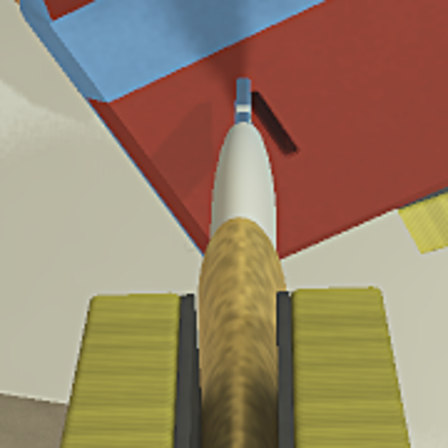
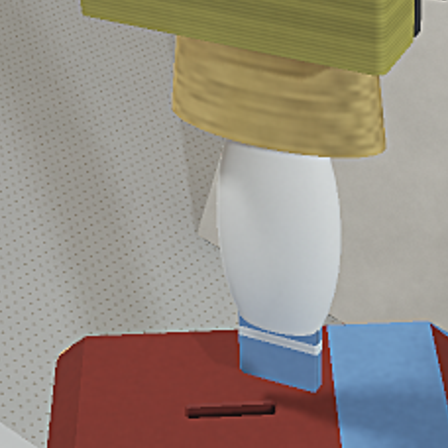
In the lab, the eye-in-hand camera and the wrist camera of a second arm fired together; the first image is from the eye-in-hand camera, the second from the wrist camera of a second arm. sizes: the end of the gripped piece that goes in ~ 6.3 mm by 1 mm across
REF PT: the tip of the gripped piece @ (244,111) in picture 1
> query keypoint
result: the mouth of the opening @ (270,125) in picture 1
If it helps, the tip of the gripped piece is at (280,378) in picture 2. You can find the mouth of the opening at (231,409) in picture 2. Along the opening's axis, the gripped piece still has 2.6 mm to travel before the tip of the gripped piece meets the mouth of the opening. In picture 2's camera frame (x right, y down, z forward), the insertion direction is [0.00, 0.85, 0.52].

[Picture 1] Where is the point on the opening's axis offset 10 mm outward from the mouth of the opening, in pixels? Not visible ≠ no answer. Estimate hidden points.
(271,208)

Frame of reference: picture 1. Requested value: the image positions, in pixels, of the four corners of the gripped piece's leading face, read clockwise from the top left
(235,76), (250,76), (253,145), (239,146)

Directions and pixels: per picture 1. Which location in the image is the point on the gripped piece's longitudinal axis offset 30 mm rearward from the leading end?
(242,403)

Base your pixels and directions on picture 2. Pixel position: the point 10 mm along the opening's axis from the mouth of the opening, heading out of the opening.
(227,301)

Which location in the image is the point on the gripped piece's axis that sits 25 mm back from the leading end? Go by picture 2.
(276,82)

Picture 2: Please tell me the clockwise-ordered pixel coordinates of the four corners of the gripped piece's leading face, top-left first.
(245,363), (322,385), (317,393), (239,371)

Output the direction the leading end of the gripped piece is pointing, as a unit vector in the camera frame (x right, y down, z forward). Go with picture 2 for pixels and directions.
[0.00, 0.85, 0.52]

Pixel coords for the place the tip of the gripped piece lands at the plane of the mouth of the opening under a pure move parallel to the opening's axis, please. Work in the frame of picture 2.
(281,405)

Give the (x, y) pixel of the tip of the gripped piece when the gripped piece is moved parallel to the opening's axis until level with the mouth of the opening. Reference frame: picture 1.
(244,90)

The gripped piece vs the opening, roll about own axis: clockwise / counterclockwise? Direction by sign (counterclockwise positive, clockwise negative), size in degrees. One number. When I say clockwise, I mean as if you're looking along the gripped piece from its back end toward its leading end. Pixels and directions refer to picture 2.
-28

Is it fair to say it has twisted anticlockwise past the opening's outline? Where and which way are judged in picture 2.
No

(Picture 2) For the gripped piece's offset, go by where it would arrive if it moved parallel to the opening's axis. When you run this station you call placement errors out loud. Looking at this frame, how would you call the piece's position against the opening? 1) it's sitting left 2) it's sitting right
2

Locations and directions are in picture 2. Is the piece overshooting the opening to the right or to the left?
right
